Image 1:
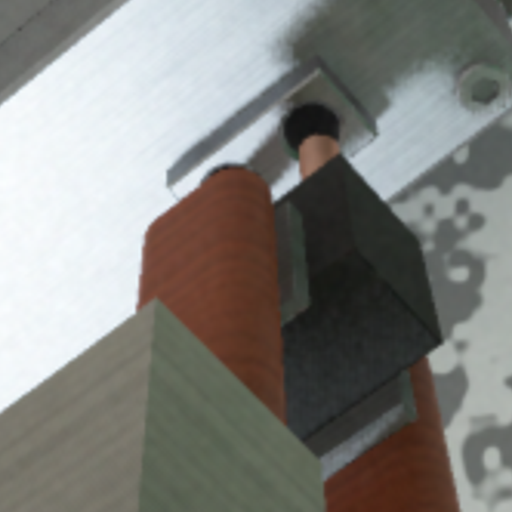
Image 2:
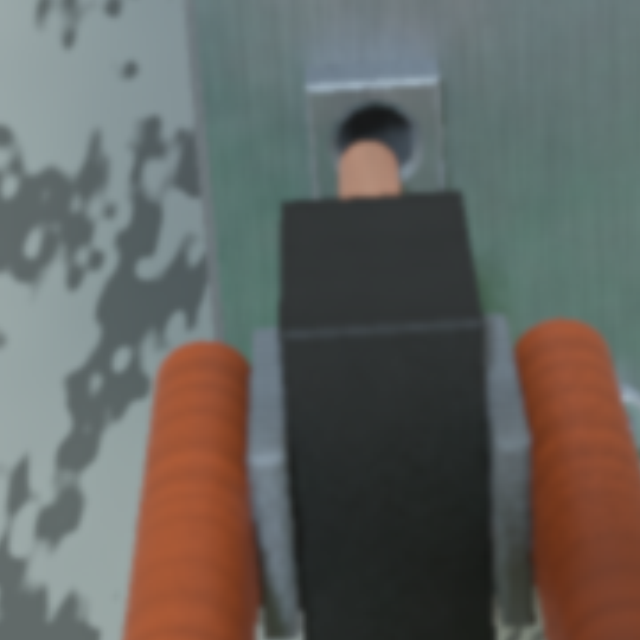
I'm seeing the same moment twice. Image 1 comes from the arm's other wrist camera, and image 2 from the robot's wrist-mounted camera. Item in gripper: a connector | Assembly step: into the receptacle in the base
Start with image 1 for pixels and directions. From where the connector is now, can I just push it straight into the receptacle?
Yes. It's lined up and straight, so push it straight in.
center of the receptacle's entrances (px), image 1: (272, 163)
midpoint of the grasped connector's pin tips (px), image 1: (278, 185)
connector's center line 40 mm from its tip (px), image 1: (290, 374)
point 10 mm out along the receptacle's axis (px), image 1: (274, 200)
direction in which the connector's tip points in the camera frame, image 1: [-0.01, -0.35, 0.94]
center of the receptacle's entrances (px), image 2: (380, 210)
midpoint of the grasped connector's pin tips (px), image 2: (372, 235)
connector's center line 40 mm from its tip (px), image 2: (391, 498)
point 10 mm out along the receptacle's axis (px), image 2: (384, 262)
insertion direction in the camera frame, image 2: [-0.01, -0.35, 0.94]
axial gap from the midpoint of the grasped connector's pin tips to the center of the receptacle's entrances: 4.8 mm
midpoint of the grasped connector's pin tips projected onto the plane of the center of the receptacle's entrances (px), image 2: (370, 211)
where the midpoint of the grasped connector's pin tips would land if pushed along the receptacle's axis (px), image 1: (276, 167)
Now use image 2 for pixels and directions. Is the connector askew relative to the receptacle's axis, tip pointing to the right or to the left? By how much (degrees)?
0 degrees
